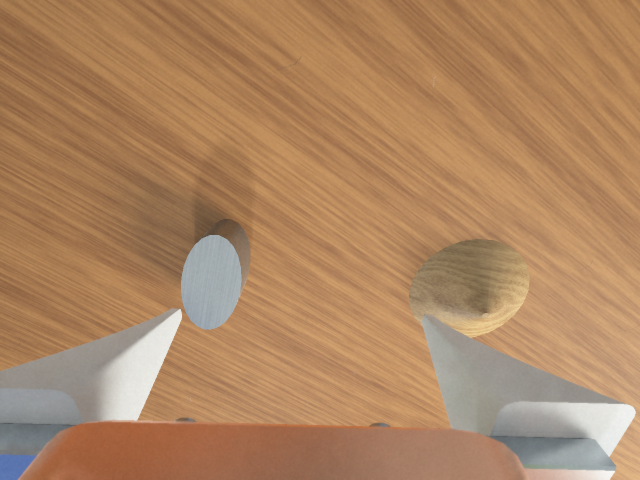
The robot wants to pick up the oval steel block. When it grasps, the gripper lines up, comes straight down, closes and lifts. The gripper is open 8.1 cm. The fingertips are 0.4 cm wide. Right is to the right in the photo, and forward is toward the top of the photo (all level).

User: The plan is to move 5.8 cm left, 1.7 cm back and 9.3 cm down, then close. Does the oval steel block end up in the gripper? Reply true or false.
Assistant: true
